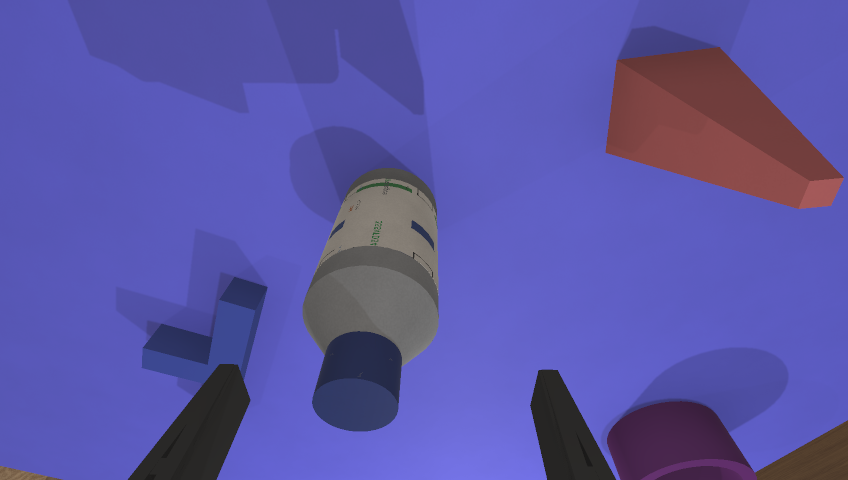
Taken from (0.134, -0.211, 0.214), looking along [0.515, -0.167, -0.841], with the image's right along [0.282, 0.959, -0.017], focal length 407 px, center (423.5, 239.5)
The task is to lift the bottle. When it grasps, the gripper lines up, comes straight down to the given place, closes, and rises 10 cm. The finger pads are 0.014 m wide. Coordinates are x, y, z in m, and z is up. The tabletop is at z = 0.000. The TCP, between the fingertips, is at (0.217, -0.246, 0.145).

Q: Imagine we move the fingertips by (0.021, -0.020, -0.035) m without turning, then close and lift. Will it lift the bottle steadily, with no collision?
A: Yes

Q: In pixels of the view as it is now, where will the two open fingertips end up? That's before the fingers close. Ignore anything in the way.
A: (261, 347) and (466, 351)

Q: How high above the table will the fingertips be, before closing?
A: 0.110 m

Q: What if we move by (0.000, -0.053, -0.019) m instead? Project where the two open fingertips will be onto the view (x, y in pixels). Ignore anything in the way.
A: (122, 362) and (356, 366)

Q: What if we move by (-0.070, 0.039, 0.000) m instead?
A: (234, 64) and (717, 68)

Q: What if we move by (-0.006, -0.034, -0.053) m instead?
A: (210, 271) and (411, 274)

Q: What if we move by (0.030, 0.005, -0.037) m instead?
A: (335, 347) and (537, 350)
